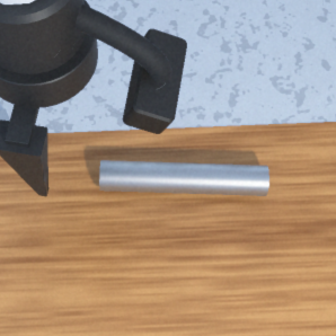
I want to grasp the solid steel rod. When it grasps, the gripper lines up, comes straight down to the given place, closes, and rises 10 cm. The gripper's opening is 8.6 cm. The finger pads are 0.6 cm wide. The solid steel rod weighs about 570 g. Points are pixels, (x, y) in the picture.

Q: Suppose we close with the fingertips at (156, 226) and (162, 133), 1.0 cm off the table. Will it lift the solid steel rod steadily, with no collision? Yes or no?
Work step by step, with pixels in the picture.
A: Way in: clear.
The fingers overlap it by 1.6 cm from their tips.
Width at the pads: 2.5 cm
Once gripped, the pads press on it head-on.
Weight: about 570 g
Center of mass: (183, 178), 2.0 cm horizontally from the middle of where it's gripped
The pads can hold that.
Answer: Yes
